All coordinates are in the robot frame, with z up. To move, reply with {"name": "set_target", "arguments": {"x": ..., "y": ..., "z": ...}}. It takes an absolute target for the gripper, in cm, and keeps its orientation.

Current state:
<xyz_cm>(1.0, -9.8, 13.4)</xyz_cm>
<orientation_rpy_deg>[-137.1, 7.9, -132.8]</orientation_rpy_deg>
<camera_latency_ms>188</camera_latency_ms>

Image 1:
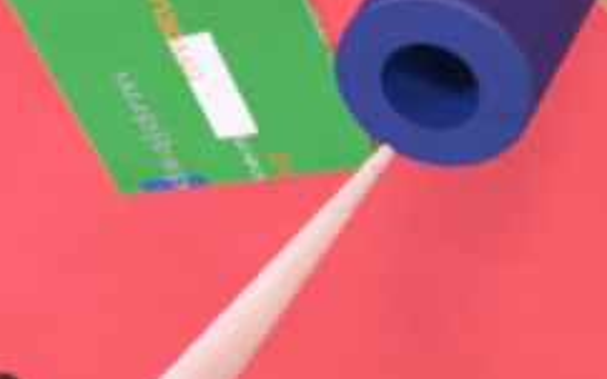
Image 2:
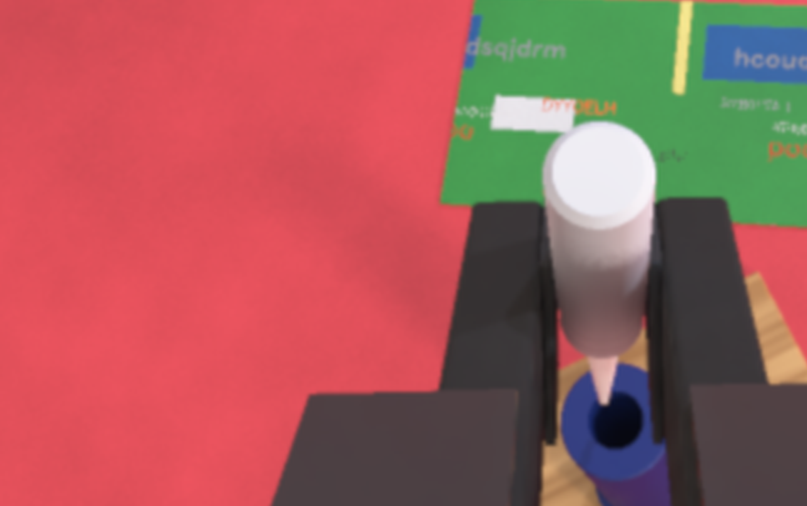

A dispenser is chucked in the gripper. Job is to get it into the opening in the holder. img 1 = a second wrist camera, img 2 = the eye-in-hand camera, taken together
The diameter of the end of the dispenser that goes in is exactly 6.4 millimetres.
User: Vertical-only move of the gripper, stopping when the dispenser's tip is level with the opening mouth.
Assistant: {"name": "set_target", "arguments": {"x": 1.0, "y": -9.8, "z": 12.7}}
